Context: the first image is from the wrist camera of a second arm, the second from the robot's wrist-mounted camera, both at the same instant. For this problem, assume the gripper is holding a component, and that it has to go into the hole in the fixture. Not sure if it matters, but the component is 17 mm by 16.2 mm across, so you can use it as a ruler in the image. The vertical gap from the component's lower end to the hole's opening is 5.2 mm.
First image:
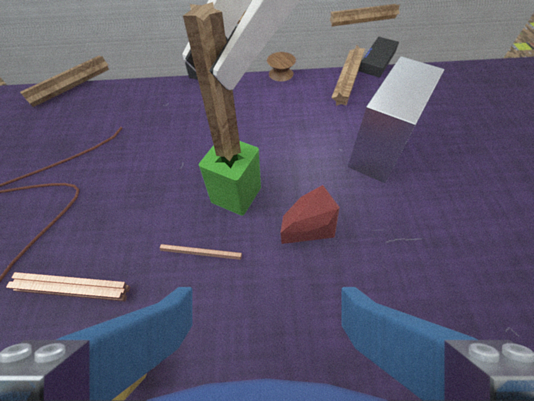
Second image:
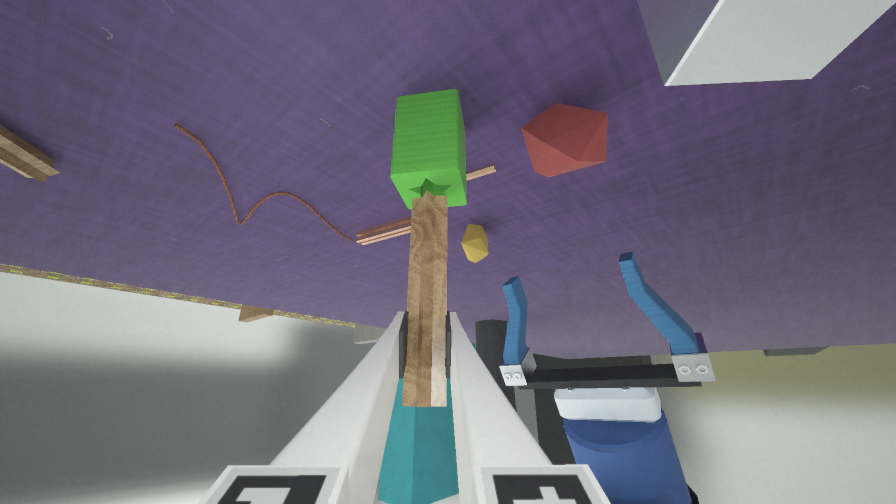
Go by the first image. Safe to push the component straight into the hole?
Yes. It's lined up and straight, so slide it straight in.
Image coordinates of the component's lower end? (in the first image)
(228, 151)
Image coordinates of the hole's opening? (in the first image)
(229, 156)
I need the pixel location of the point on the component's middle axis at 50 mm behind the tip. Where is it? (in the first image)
(216, 88)
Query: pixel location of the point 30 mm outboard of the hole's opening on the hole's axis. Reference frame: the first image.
(223, 123)
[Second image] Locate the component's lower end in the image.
(430, 200)
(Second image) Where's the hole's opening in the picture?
(431, 191)
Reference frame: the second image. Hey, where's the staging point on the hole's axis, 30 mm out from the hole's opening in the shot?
(429, 248)
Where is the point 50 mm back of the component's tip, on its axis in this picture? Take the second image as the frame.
(428, 303)
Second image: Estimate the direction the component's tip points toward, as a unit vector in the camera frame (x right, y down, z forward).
[0.00, -0.93, 0.37]
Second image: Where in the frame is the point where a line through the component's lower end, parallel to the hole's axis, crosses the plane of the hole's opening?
(431, 191)
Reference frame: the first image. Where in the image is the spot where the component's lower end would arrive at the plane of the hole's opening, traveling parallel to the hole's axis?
(229, 156)
